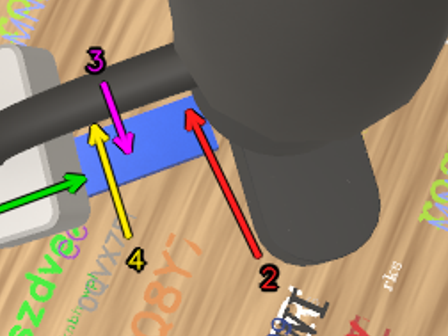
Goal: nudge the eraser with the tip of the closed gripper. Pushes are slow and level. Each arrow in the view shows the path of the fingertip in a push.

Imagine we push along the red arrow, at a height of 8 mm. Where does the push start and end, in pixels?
From (258, 255) to (189, 112)

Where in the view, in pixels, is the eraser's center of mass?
(140, 146)

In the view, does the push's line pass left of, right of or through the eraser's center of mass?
Right of it

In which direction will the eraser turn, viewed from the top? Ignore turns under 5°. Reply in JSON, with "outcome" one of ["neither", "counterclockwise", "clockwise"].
{"outcome": "counterclockwise"}
